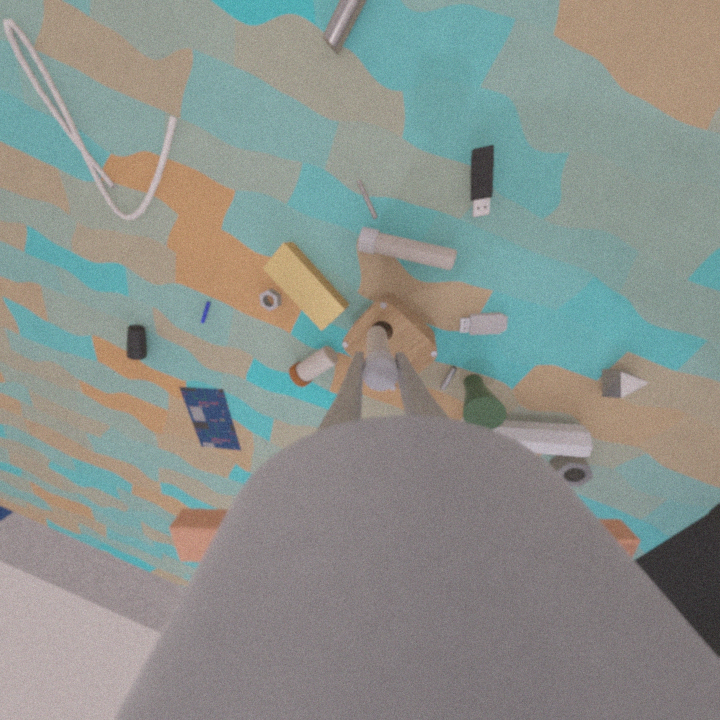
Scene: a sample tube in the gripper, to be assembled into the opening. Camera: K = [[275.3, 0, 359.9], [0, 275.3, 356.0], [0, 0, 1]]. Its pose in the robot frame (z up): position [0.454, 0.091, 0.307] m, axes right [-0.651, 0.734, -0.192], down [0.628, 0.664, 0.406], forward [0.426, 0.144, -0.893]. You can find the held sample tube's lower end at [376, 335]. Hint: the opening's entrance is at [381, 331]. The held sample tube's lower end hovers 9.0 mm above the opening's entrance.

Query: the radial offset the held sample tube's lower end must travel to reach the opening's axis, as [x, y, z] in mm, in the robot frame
[-2.5, 2.2, 0.0]
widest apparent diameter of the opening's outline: 22 px
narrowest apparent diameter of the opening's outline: 21 px
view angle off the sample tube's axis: 16 degrees

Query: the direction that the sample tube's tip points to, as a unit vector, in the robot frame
[0.16, -0.08, -0.98]
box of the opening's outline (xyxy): [370, 320, 393, 342]

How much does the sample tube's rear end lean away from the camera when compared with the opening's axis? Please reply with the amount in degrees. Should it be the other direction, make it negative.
-7

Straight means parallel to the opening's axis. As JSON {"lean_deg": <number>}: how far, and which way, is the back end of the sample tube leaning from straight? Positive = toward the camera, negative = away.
{"lean_deg": 7}

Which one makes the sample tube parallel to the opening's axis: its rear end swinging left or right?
left

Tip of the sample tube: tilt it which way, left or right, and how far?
8° to the right
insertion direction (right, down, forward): [0.19, -0.41, 0.89]

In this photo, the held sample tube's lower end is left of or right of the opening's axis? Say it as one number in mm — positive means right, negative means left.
-3.0

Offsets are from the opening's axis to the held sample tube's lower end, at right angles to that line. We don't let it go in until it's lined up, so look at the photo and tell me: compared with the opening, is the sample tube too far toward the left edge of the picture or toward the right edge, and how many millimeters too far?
Toward the left edge, 3.0 mm
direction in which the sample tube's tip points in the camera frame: [0.03, -0.35, 0.94]

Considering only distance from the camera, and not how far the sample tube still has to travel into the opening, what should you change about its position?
Move it closer to the camera

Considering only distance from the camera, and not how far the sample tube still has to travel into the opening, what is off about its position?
It is too far from the camera
